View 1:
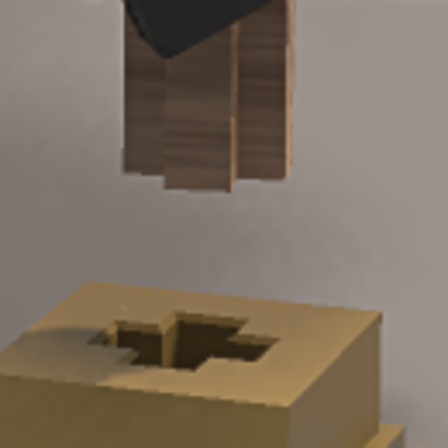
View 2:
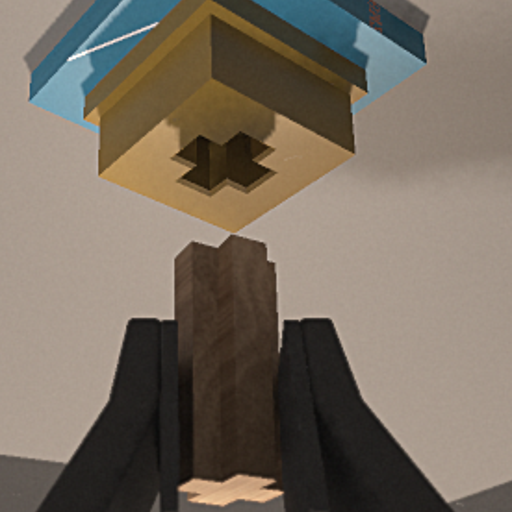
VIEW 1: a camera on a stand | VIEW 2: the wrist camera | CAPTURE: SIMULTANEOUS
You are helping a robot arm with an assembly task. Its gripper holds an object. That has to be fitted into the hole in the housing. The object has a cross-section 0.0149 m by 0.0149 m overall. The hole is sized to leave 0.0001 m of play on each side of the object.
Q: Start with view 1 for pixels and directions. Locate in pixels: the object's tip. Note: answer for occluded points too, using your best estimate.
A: (208, 168)
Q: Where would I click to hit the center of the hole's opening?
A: (183, 340)
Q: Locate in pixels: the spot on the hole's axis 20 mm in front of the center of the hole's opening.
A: (185, 131)
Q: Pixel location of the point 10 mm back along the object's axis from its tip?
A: (209, 62)
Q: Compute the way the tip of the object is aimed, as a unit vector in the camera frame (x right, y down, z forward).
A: [-0.01, 0.98, 0.21]
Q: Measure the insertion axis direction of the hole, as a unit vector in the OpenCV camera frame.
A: [-0.01, 0.98, 0.21]
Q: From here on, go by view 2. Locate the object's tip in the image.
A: (224, 261)
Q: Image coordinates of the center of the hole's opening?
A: (224, 165)
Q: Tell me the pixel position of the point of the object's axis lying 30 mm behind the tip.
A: (229, 440)
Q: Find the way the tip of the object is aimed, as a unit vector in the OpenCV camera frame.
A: [0.00, -0.93, 0.36]
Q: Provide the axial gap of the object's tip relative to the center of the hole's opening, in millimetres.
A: 16 mm
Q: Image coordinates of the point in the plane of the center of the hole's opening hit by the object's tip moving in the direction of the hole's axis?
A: (222, 173)
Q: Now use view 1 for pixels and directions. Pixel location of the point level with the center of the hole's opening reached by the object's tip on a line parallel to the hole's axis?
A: (206, 339)
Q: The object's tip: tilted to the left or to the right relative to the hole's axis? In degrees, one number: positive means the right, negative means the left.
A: 0
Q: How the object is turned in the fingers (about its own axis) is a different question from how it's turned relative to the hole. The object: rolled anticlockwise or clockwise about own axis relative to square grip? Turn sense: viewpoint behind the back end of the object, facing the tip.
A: clockwise
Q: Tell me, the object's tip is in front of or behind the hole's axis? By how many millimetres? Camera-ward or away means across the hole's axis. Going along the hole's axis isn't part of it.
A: behind, 1 mm
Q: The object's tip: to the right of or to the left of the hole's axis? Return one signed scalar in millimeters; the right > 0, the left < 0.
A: +2
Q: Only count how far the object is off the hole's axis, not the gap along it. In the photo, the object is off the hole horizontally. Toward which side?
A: The right side
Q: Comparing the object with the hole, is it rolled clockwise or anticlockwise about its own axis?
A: anticlockwise
